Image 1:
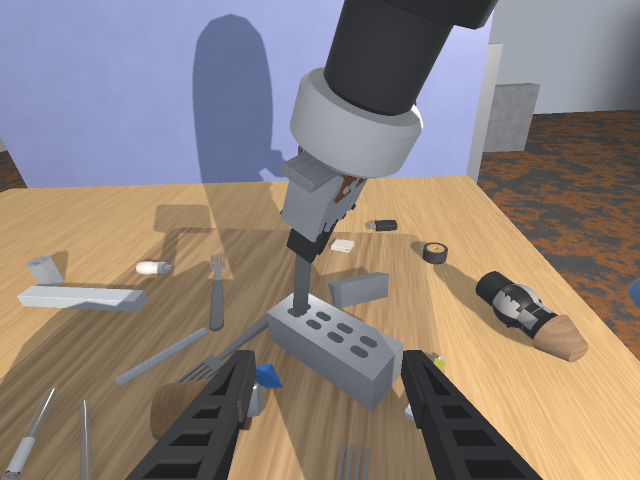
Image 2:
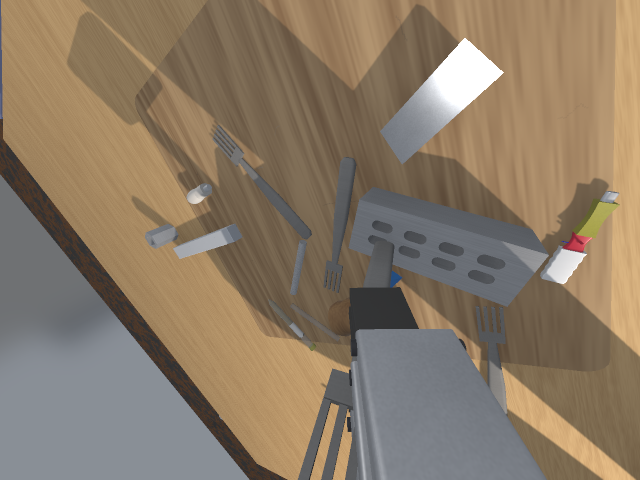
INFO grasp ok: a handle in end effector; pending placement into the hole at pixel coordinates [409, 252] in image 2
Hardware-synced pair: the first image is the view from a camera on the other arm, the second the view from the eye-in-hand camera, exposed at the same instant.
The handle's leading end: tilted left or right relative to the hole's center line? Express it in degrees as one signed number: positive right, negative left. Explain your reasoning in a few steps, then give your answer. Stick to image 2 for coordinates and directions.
Leading end at (384, 243)
50 mm back along its center line: (377, 282)
If it were straight, that would be at (364, 282)
The difference has a component of 12.1 px right
At about 1.86 px/mm, that's 12.1 / 1.86 = 6.5 mm
Its back end leans asin(6.5 / 50) = 7° that way, so its leading end points left
Answer: -7
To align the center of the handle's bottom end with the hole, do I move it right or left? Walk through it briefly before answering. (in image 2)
Leading end at (384, 243), hole at (409, 252)
Gap along the axis ≈ 1.9 mm
Pushed straight in, it lands at (385, 242)
Its miss has a component of 25.7 px left
Scale that way ≈ 1.44 px/mm
Offset = 25.7 / 1.44 = 17.8 mm
Answer: right
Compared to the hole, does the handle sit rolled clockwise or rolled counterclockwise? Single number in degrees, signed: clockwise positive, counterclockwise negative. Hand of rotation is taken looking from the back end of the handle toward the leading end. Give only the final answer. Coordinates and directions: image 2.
-9
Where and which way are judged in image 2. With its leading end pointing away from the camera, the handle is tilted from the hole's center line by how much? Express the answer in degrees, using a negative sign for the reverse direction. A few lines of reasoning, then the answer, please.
Leading end at (384, 243)
50 mm back along its center line: (377, 282)
If it were straight, that would be at (364, 282)
The difference has a component of 4.9 px towards the camera
At about 1.39 px/mm, that's 4.9 / 1.39 = 3.5 mm
Its back end leans asin(3.5 / 50) = 4° that way, so its leading end points away from the camera
Answer: +4
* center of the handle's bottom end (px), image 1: (299, 312)
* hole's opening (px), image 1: (313, 324)
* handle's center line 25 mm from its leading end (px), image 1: (301, 291)
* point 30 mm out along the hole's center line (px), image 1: (311, 296)
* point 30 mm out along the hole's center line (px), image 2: (401, 275)
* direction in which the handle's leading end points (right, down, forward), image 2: [0.32, -0.43, 0.85]
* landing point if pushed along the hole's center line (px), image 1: (299, 314)
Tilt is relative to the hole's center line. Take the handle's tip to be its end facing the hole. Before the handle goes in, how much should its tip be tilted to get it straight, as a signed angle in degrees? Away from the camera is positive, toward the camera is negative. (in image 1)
-3°
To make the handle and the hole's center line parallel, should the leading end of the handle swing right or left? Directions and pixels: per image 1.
right
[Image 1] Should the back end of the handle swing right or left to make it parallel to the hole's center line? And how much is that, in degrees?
8° left
